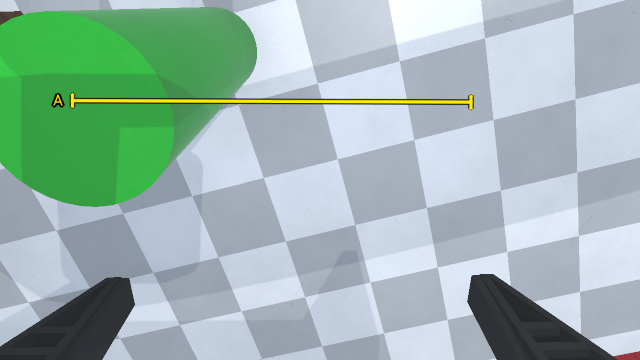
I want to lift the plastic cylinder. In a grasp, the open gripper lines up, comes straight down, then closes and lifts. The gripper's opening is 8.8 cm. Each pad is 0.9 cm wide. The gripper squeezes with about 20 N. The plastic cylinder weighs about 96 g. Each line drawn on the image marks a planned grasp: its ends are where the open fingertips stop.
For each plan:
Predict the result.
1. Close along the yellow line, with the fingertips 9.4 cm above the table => A finger hits the plastic cylinder on the way in.
